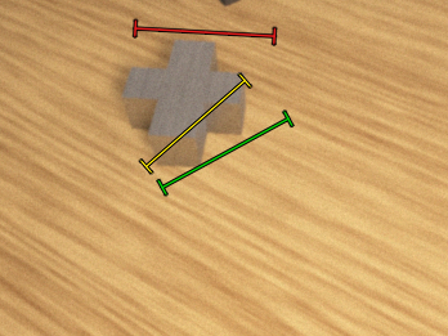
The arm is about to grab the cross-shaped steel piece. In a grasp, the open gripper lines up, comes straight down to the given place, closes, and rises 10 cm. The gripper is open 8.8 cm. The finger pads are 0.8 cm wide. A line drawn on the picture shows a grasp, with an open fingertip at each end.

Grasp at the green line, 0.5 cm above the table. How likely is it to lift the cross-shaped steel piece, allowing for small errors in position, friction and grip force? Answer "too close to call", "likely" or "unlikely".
unlikely
